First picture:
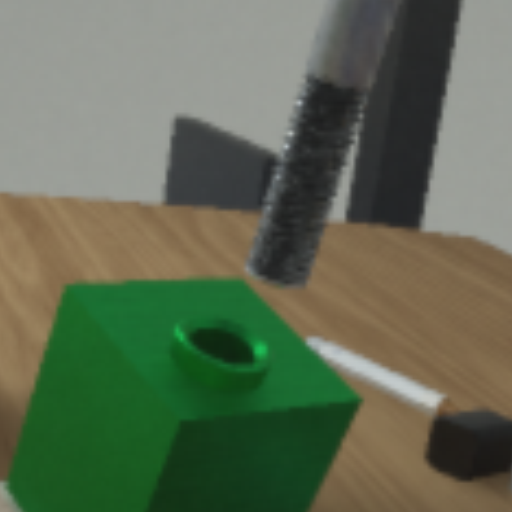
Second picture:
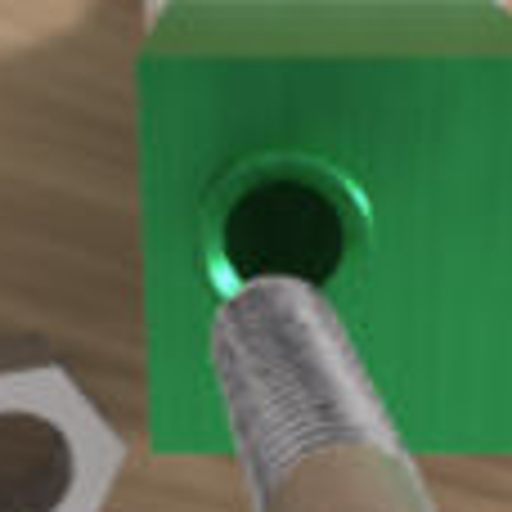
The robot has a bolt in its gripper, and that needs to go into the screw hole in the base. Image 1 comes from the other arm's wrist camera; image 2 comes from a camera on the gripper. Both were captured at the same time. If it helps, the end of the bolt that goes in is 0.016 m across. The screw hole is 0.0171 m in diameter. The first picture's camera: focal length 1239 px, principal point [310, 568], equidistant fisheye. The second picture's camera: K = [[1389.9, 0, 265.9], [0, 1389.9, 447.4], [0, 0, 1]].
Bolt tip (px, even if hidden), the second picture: [273, 334]
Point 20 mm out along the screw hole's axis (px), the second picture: [284, 290]

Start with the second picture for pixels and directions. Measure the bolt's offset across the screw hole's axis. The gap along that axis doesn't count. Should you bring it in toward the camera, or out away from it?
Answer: In toward the camera
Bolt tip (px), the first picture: [275, 276]

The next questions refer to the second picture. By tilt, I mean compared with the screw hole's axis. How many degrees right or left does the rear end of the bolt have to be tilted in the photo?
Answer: 8° left.

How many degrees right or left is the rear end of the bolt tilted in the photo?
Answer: 8° right.
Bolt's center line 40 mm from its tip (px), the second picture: [326, 472]
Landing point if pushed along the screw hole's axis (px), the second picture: [272, 287]
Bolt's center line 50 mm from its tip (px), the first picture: [338, 78]
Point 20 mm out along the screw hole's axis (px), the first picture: [254, 271]
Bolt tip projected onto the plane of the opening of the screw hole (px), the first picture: [248, 342]
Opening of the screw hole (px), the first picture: [226, 340]
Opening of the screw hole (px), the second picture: [283, 245]

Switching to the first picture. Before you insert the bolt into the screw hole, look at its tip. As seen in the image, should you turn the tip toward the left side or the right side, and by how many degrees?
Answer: The left side, 5 degrees

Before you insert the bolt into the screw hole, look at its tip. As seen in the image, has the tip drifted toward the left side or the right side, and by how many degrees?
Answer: The right side, 5 degrees
